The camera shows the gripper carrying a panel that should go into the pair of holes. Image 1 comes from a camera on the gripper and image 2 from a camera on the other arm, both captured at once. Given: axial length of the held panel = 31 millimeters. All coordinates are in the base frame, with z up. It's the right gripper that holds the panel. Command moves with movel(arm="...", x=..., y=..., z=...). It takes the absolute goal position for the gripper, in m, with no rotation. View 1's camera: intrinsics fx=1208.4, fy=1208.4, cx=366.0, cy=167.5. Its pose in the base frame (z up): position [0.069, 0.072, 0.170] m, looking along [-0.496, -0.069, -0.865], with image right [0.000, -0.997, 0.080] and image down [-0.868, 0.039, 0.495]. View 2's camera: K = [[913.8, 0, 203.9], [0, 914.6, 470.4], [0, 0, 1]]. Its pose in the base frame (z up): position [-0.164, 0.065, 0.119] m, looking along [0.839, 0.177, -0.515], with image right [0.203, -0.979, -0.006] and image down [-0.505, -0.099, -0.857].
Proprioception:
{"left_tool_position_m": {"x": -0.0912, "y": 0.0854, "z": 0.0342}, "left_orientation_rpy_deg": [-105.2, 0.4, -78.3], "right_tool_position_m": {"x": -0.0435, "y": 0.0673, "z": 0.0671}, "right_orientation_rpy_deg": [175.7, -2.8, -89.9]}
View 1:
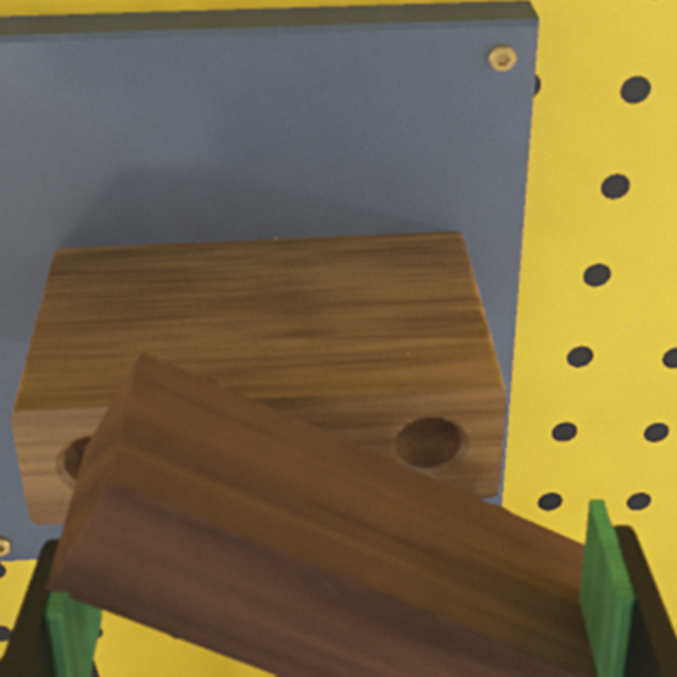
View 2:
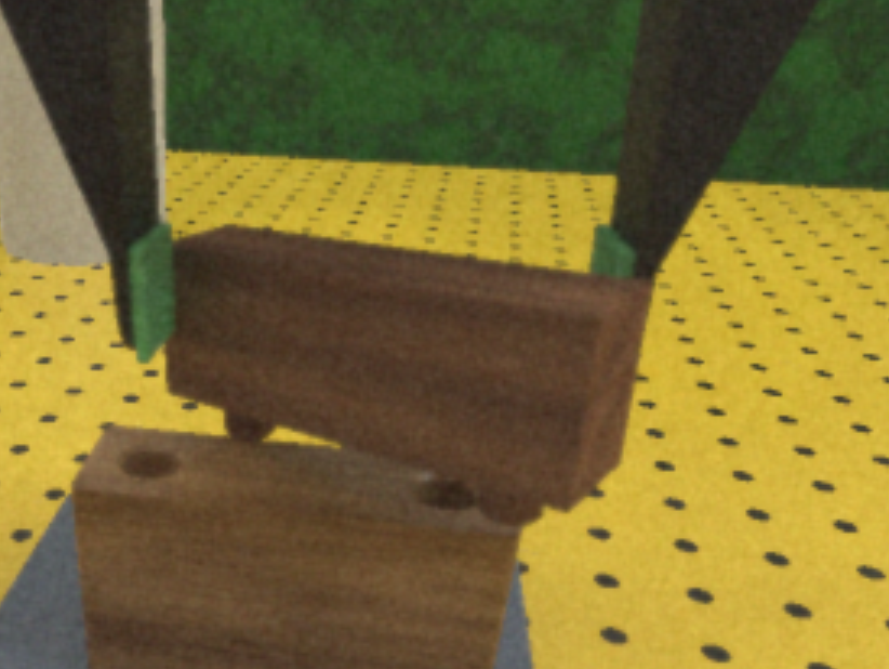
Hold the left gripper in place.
movel(arm="left", x=-0.0912, y=0.0854, z=0.0342)

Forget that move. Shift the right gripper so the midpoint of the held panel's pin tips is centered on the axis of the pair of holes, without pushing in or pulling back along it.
movel(arm="right", x=-0.0436, y=0.0781, z=0.0671)
